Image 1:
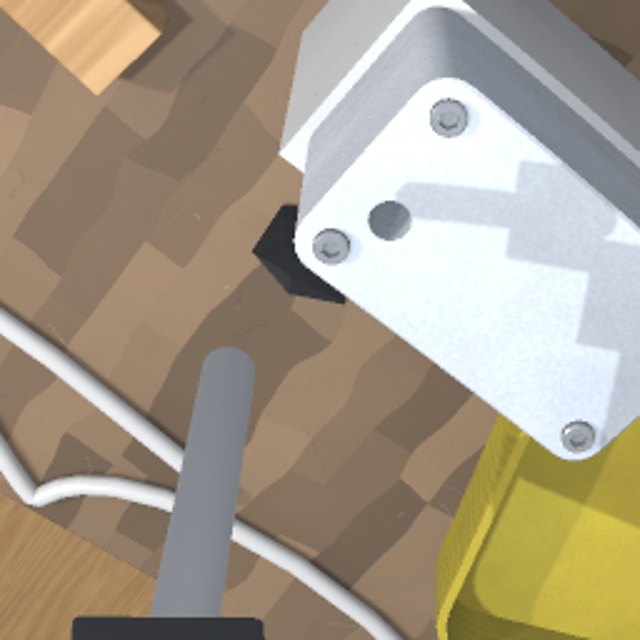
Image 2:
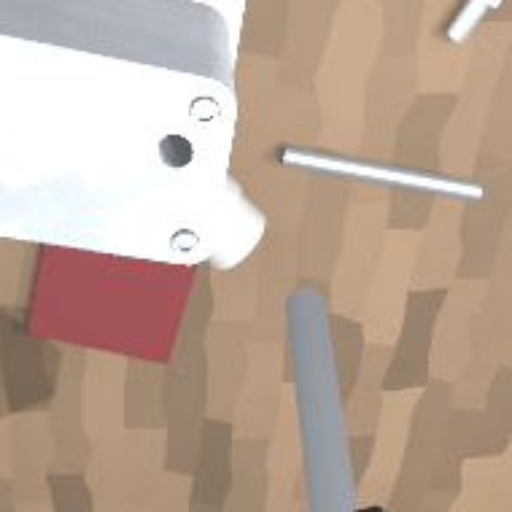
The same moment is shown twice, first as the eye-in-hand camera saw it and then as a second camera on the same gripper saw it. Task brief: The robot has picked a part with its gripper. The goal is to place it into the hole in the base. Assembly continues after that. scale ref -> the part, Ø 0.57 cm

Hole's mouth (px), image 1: (390, 221)
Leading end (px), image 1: (229, 368)
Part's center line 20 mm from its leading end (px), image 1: (210, 473)
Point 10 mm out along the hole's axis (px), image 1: (390, 251)
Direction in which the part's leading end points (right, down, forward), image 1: [0.12, -0.53, 0.84]
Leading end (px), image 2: (304, 303)
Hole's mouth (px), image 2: (175, 151)
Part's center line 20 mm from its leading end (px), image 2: (317, 392)
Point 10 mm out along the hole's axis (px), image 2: (175, 177)
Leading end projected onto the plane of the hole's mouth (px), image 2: (278, 141)
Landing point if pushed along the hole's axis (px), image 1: (269, 174)
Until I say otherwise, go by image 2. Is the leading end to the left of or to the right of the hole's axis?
Right
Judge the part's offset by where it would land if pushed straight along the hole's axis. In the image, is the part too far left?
No
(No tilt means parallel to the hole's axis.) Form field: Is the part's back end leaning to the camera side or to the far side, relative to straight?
The back end leans 2.2° to the far side.
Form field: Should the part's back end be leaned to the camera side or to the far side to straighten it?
The back end should be leaned 2.2° to the camera side.
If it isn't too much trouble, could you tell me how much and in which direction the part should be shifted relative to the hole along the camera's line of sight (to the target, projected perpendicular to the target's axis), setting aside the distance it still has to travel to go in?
1 mm away from the camera
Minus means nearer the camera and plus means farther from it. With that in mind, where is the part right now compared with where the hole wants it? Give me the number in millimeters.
-1 mm
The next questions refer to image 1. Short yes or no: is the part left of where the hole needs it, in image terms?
Yes
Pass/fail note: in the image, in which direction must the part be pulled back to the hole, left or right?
Right
